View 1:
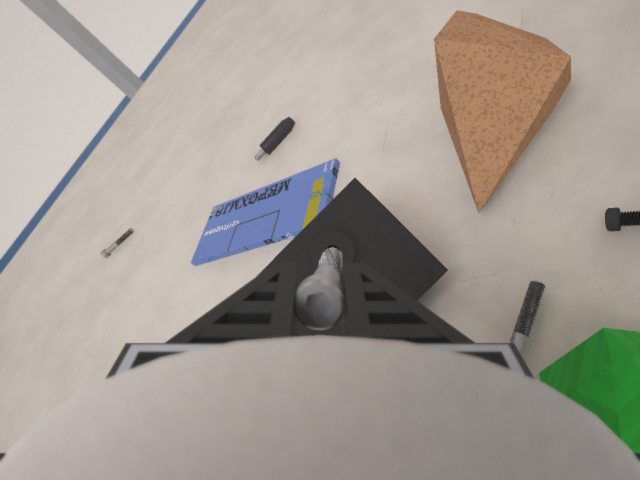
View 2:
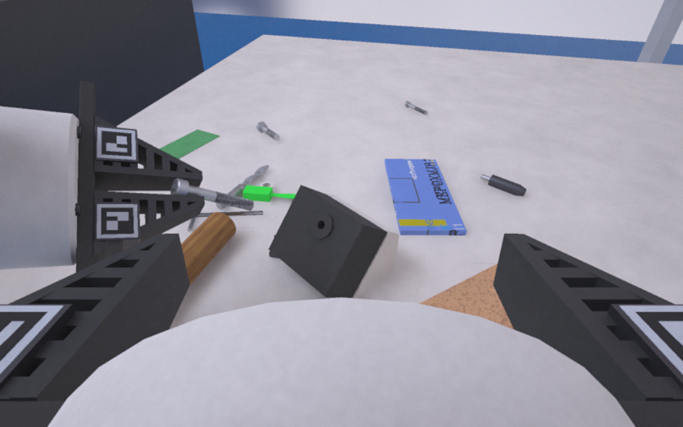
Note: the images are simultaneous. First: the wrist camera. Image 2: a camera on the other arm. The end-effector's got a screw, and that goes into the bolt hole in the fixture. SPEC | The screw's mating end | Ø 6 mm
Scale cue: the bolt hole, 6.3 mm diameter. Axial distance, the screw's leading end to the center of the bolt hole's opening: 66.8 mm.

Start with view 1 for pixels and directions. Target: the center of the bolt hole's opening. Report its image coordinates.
(332, 252)

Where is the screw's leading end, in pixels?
(332, 257)

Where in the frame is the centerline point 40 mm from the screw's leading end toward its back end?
(320, 299)

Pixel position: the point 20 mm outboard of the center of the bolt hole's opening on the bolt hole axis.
(332, 254)

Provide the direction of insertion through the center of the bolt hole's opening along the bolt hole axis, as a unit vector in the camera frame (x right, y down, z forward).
[0.03, -0.02, 1.00]

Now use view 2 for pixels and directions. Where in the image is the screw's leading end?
(251, 205)

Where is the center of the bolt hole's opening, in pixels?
(321, 225)

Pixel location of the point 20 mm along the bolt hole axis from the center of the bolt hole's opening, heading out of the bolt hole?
(302, 220)

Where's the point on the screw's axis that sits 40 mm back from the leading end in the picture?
(182, 189)

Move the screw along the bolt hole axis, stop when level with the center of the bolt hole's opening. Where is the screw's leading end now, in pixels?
(322, 224)

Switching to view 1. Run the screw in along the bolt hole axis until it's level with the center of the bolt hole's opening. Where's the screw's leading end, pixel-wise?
(332, 249)

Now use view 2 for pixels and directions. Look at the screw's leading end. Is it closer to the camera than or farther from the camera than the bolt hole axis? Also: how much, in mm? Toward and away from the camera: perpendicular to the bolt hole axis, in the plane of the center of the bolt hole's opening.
closer, 1 mm

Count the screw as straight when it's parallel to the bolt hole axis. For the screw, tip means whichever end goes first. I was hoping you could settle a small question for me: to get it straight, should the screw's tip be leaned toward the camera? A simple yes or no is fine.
No

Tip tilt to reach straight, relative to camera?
8° away from the camera.

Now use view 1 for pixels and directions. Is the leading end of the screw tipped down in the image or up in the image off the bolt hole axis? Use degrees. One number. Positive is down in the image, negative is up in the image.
-8

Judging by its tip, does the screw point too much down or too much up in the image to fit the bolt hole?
up

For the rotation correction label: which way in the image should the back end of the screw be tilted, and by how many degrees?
Right, 3°

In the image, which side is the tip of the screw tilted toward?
Right
